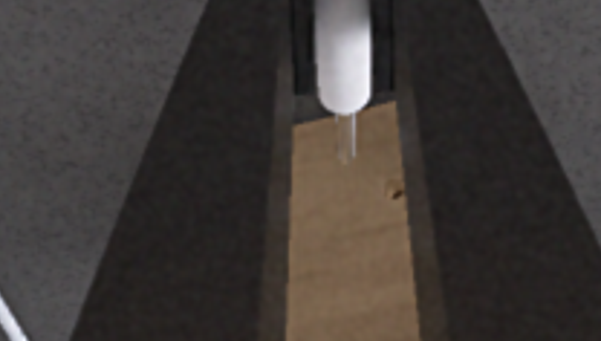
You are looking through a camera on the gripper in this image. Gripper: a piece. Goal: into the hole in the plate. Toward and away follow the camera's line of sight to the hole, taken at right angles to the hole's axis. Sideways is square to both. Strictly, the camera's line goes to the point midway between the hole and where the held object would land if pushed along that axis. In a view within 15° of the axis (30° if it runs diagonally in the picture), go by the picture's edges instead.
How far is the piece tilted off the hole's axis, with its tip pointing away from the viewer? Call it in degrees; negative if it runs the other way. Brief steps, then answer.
Tip at (347, 166)
30 mm back along its center line: (342, 44)
If it were straight, that would be at (269, 35)
The difference has a component of 37.7 px toward the viewer
At about 5.67 px/mm, that's 37.7 / 5.67 = 6.6 mm
Its tail end leans asin(6.6 / 30) = 13° that way, so its tip points away from the viewer
So: 13
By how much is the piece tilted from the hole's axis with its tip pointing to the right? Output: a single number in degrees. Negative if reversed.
-14
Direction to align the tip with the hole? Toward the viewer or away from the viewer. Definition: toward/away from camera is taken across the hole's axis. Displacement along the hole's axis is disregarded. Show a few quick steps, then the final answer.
Tip at (347, 166), hole at (394, 188)
Gap along the axis ≈ 2.2 mm
Pushed straight in, it lands at (352, 175)
Its miss has a component of 34.7 px away from the viewer
Scale that way ≈ 5.9 px/mm
Offset = 34.7 / 5.9 = 5.9 mm
So: Toward
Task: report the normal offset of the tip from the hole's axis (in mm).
7.2
